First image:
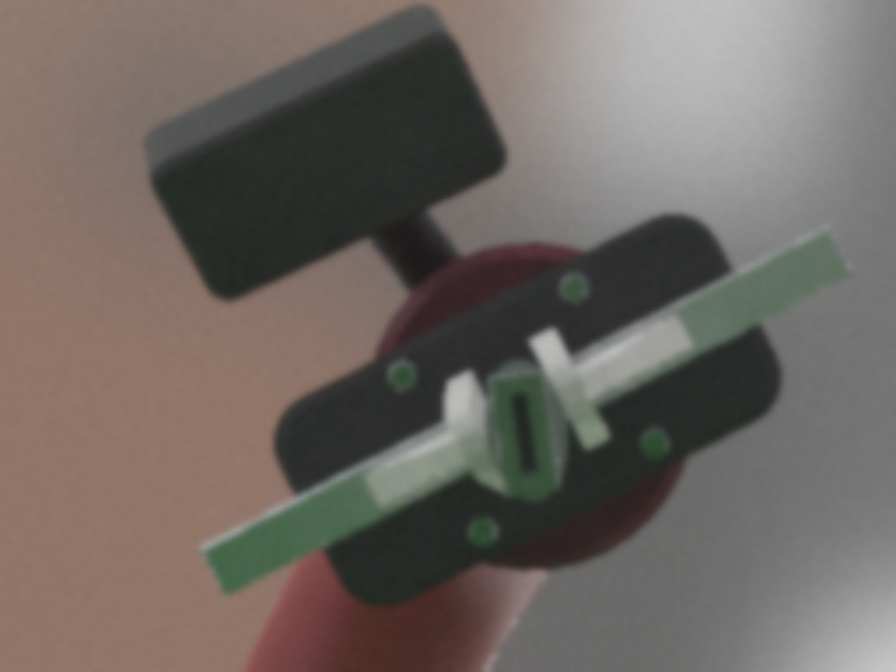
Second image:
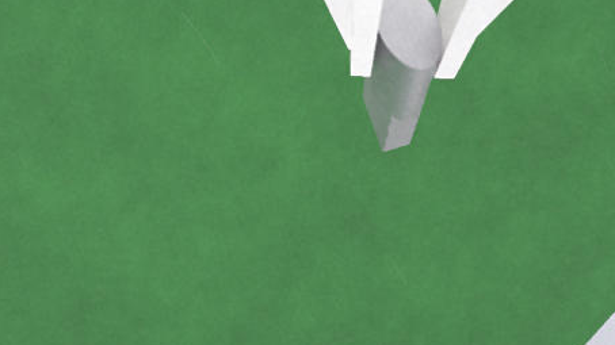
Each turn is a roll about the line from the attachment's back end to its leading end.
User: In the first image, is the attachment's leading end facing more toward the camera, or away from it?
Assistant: toward

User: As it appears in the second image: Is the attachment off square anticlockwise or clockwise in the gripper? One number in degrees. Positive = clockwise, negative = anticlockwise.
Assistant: -19.1
